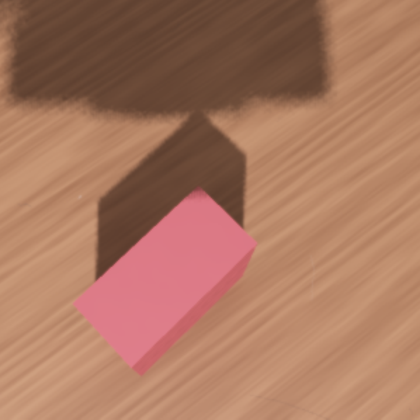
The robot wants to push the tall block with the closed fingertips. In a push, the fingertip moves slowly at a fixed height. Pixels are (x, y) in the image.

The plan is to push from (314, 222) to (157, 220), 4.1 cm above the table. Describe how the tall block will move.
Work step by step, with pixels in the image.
In the image, it goes mostly left.
The center of mass is at (167, 288).
The push's line passes above the center of mass.
Pushing left, above the center of mass, turns it counterclockwise.
Answer: It slides, and turns counterclockwise by about 50° (seen from above).
